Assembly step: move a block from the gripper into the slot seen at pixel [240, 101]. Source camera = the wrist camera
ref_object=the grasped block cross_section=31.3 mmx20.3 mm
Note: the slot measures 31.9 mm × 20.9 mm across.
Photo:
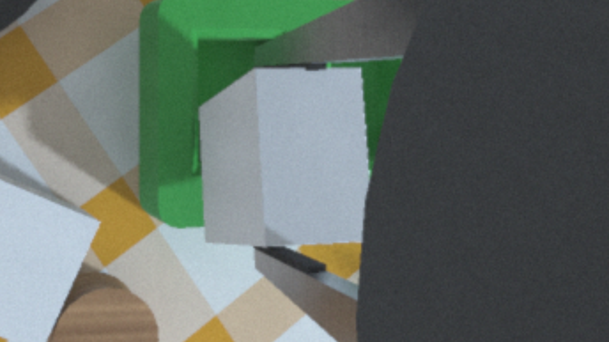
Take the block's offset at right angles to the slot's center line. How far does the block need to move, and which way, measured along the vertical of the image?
16.8 mm toward the top
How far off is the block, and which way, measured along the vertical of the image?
16.8 mm toward the bottom
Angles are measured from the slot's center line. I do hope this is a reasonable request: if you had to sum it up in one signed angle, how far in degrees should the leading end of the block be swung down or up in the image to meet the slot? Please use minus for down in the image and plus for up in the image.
+8°
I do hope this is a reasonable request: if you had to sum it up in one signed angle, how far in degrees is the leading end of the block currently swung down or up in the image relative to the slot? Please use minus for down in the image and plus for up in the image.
-8°
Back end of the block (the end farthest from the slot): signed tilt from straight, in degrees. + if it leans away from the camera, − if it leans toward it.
-8°
